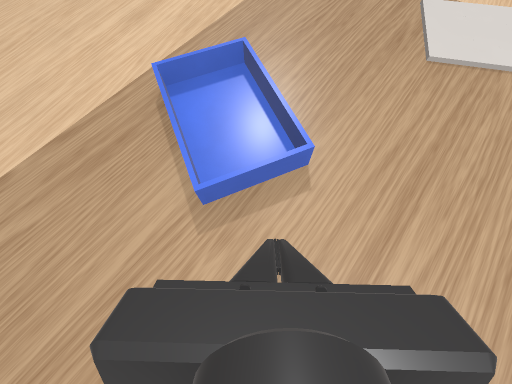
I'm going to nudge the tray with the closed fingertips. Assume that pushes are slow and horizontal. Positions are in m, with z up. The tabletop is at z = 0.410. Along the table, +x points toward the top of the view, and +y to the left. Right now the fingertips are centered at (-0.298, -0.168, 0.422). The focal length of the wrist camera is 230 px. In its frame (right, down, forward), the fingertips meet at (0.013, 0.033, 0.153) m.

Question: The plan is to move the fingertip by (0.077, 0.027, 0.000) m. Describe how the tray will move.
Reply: It slides along with almost no turn.

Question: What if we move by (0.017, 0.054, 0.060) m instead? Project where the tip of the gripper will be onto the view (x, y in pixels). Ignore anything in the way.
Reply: (165, 177)

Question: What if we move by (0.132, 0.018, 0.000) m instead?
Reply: (250, 95)

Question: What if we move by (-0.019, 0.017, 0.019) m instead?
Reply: (249, 269)

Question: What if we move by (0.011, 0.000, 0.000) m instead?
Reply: (275, 226)
